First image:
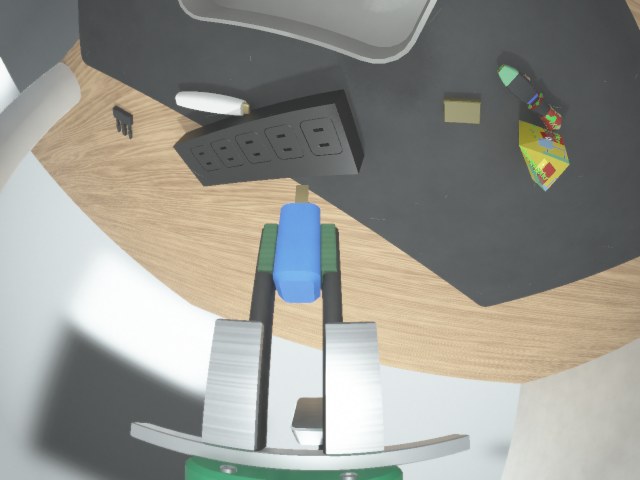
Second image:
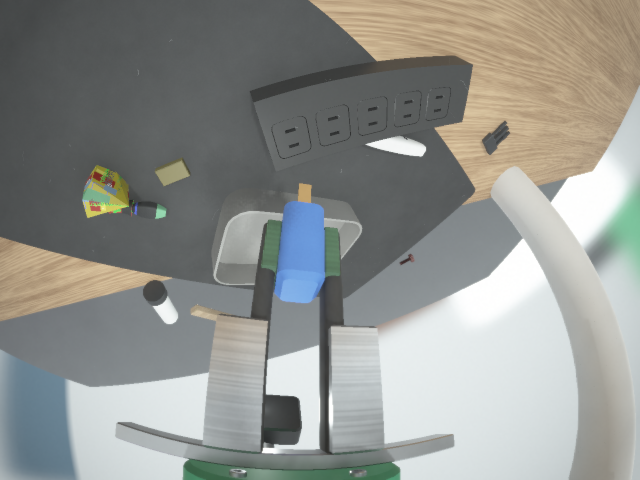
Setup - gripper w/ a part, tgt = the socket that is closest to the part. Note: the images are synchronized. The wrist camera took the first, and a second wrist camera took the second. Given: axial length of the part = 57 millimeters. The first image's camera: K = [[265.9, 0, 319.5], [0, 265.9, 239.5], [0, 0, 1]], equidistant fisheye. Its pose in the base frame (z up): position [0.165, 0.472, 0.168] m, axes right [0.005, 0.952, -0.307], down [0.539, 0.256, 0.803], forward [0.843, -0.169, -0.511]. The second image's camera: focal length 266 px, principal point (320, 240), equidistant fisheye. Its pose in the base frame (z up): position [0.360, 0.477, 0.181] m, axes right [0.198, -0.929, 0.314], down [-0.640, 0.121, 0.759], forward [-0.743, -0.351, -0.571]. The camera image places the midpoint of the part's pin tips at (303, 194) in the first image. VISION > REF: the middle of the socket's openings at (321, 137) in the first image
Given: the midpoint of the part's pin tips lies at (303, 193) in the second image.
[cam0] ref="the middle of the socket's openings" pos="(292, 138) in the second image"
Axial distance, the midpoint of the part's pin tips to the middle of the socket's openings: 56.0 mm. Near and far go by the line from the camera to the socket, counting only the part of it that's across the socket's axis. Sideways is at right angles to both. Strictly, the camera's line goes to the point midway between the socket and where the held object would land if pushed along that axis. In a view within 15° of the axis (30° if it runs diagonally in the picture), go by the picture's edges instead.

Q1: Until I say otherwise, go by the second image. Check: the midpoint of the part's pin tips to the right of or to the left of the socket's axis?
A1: left

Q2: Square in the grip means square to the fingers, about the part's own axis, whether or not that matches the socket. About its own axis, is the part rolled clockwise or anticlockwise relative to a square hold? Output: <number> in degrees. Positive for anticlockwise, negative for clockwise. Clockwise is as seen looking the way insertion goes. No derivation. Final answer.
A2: 0.0

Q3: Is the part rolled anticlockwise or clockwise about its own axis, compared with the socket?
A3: clockwise

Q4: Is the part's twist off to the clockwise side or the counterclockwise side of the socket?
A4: clockwise

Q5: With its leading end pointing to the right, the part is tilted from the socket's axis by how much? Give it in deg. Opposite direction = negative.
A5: 17.6

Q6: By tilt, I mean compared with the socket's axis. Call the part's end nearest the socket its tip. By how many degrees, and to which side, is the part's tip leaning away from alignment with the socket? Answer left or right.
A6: 17.6 degrees, right

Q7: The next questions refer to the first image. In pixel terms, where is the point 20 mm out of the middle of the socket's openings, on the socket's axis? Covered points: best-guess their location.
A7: (311, 154)

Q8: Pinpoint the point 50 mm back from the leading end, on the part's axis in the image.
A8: (298, 277)

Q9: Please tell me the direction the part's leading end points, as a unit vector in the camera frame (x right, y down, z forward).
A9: [0.00, -0.80, 0.60]

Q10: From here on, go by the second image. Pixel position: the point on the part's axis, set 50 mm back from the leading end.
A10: (298, 276)

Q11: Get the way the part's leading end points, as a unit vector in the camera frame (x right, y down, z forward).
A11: [0.00, -0.80, 0.60]

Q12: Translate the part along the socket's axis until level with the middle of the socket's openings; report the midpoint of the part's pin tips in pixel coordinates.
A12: (281, 141)

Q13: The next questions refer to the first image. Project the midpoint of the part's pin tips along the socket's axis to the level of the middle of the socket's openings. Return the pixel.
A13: (332, 136)
